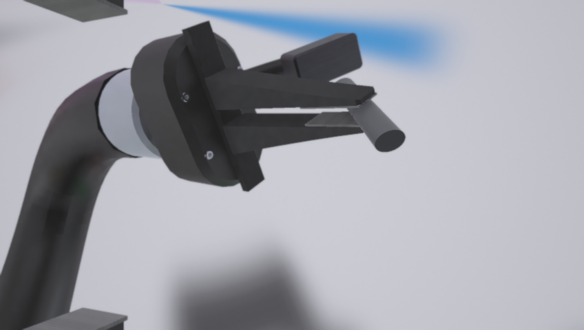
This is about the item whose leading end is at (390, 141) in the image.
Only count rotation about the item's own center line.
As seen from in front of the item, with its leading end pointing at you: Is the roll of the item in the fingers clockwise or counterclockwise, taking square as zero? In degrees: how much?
counterclockwise, 6°
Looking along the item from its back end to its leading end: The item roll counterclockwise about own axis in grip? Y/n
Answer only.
no
